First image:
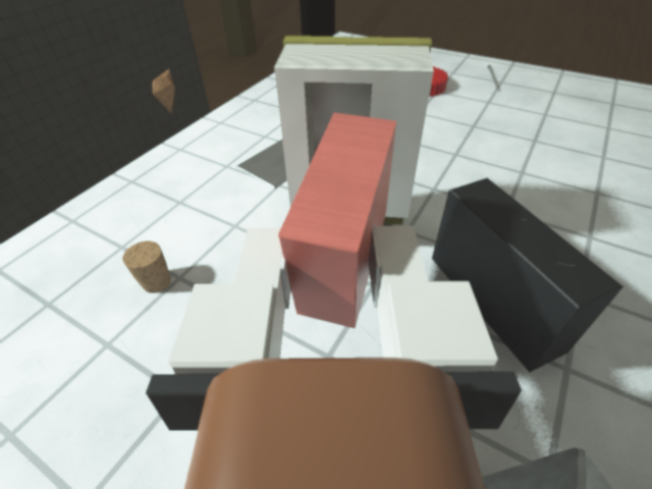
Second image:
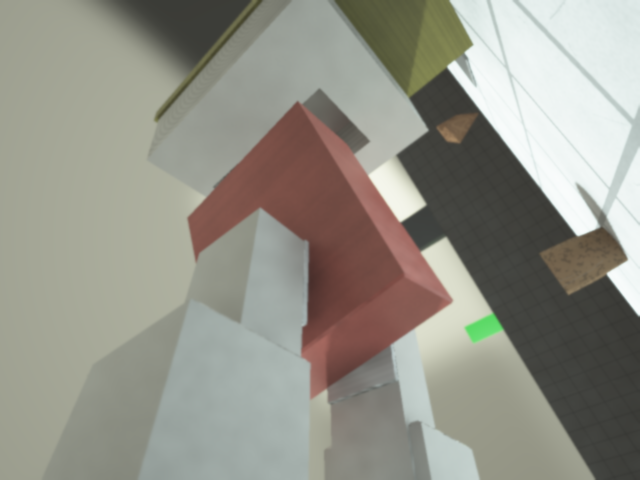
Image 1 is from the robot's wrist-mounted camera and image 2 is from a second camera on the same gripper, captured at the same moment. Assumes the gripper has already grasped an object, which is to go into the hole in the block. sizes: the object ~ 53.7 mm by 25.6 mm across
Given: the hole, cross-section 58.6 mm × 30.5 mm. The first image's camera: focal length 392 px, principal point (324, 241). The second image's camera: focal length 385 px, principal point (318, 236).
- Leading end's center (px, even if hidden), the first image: (363, 166)
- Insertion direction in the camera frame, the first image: [0.11, -0.71, 0.70]
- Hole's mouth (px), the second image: (290, 164)
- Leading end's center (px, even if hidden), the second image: (266, 179)
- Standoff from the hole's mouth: 21.6 mm
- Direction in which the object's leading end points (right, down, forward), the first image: [0.28, -0.77, 0.57]
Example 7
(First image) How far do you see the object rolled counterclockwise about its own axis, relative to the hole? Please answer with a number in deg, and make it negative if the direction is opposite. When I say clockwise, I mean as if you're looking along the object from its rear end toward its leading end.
0
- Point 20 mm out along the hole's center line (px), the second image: (294, 197)
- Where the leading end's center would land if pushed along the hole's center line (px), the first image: (365, 141)
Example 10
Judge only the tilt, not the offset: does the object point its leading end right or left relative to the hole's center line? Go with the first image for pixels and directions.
Right
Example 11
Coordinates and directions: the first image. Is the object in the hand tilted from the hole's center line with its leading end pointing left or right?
Right
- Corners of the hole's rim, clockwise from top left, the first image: (303, 81), (372, 83), (365, 189), (310, 186)
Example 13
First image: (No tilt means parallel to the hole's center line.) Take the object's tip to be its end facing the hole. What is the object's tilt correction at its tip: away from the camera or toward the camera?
The tip needs 8° away from the camera.
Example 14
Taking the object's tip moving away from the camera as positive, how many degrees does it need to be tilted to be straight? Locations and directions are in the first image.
8°
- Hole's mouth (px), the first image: (337, 140)
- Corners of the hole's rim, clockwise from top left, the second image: (212, 187), (319, 87), (370, 141), (267, 222)
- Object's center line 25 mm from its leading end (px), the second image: (288, 231)
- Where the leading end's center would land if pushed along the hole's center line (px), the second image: (264, 144)
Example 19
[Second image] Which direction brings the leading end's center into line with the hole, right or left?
Right
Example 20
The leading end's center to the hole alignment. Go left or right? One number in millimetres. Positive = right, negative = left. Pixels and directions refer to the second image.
+9.0
